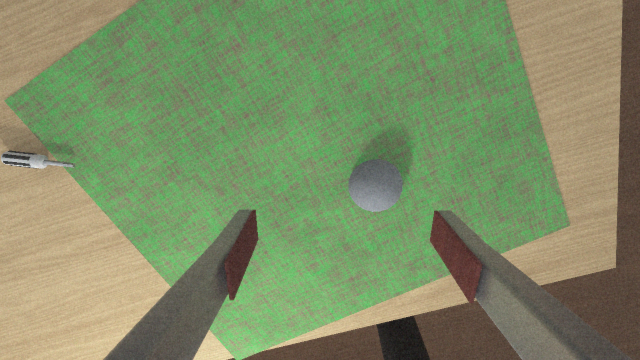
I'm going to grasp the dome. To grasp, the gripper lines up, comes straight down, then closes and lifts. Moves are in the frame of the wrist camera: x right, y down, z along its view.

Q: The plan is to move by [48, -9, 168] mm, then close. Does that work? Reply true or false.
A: true

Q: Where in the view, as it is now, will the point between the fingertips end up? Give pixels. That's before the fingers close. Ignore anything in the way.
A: [374, 192]

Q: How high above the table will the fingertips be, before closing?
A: 9 mm

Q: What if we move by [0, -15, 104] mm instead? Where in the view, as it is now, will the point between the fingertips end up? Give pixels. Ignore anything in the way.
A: [333, 188]

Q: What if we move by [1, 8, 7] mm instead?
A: [345, 237]

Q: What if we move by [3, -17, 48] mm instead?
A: [342, 188]

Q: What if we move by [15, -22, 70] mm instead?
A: [356, 180]

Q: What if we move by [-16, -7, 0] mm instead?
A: [311, 210]

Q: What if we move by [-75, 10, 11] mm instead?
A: [202, 240]

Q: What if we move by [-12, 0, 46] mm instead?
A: [320, 214]

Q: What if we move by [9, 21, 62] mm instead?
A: [349, 240]
